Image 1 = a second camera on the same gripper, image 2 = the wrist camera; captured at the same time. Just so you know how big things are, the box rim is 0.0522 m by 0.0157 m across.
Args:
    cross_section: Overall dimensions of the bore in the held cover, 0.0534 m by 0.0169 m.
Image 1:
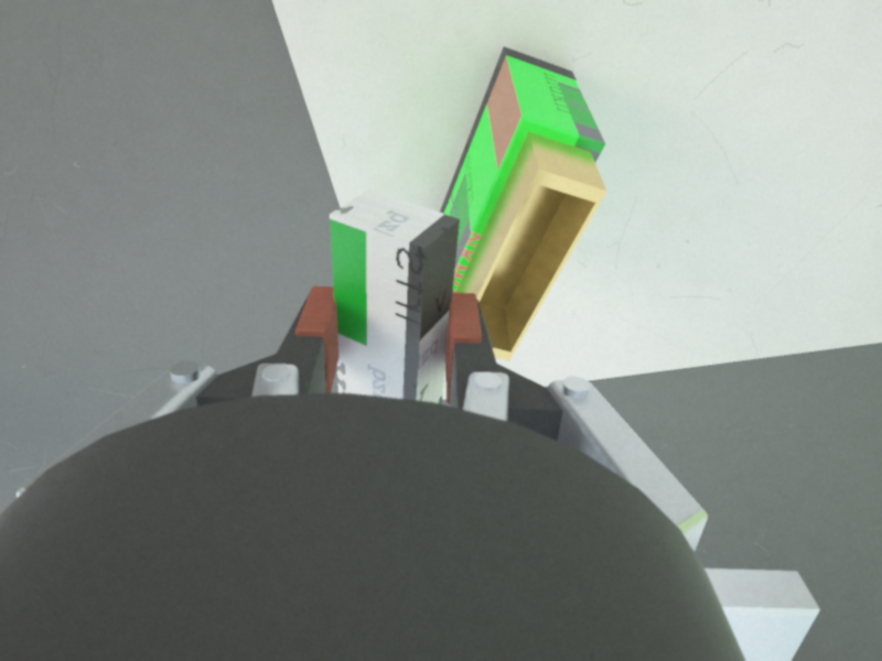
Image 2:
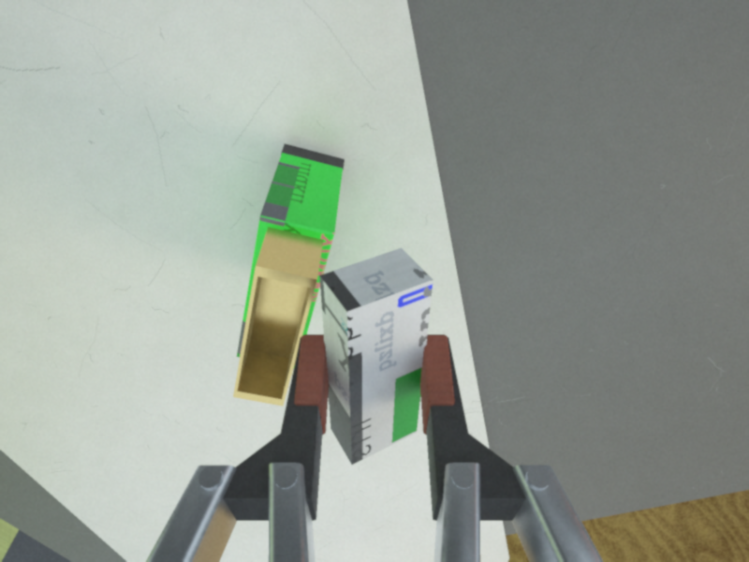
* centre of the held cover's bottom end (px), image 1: (408, 317)
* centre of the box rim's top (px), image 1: (522, 277)
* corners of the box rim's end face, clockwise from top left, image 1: (538, 169), (607, 191), (509, 361), (452, 347)
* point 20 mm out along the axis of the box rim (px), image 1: (532, 334)
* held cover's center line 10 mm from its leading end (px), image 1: (384, 340)
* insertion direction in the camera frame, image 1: [-0.01, -0.66, 0.75]
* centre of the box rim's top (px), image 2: (271, 343)
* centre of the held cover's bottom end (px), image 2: (361, 347)
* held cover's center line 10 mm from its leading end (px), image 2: (380, 373)
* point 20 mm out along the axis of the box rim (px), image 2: (258, 400)
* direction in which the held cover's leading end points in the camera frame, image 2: [-0.49, -0.57, 0.66]
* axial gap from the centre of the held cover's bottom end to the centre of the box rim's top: 8 mm
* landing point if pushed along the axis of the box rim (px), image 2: (362, 326)
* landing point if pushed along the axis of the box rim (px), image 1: (409, 296)
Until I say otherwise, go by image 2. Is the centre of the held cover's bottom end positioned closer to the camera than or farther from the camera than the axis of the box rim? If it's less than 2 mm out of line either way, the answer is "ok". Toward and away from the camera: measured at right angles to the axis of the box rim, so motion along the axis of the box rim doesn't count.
closer
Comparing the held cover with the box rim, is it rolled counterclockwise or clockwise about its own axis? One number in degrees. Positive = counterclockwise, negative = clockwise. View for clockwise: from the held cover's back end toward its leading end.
16
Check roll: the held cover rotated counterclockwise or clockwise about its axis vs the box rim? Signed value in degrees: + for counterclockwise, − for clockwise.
16
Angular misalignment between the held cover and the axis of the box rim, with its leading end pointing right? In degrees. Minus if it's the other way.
-30
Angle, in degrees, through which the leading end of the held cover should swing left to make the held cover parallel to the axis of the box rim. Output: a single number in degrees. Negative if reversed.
-30
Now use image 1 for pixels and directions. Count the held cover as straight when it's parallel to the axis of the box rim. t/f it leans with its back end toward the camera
true
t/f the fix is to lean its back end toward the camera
false
